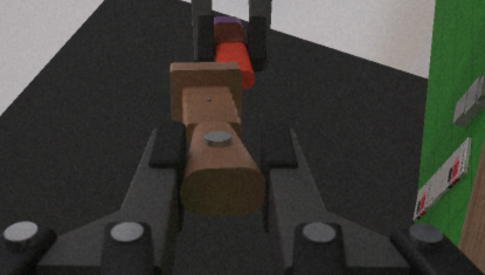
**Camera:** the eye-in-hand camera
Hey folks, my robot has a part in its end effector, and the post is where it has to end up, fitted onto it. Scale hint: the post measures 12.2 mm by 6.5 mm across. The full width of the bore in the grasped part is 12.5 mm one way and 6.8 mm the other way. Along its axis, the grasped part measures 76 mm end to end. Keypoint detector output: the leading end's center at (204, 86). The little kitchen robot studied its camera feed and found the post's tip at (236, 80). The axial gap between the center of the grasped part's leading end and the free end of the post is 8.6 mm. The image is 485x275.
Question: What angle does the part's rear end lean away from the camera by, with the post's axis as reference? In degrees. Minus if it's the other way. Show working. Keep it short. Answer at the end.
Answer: If it were straight, the part would be seen about 21° from end-on
It's seen about 15° from end-on
Its rear end leans 21 - 15 = 6° closer to the camera, so its leading end points farther from the camera
Final answer: -6

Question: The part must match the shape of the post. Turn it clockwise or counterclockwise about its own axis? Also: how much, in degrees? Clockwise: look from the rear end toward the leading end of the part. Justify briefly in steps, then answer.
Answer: Across its leading end, its midline runs from (170, 86) to (238, 85)
Matched to the post, that would run from (170, 87) to (238, 85)
So it's rolled about 0°
Final answer: 0°

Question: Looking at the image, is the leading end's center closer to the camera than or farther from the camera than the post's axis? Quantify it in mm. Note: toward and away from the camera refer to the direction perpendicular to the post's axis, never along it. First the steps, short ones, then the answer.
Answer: Leading end at (204, 86), post at (236, 80)
Gap along the axis ≈ 8.6 mm
Pushed straight on, it lands at (204, 76)
Its miss has a component of 7.4 px closer to the camera
Scale that way ≈ 2.86 px/mm
Offset = 7.4 / 2.86 = 2.6 mm
Final answer: 2.6 mm closer

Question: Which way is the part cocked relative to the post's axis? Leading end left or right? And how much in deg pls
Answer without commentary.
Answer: 3° left

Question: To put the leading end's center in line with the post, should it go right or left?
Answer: Right

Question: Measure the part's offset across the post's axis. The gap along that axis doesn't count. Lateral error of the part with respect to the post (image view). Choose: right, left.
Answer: Left

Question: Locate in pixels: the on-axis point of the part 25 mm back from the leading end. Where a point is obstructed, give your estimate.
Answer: (209, 110)

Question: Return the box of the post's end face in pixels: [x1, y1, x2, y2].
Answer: [218, 70, 254, 89]

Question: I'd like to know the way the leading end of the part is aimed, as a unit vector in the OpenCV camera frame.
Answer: [-0.08, -0.27, 0.96]

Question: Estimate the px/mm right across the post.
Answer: 3.0

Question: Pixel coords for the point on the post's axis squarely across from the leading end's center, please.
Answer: (238, 89)

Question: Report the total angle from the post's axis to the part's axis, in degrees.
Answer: 6
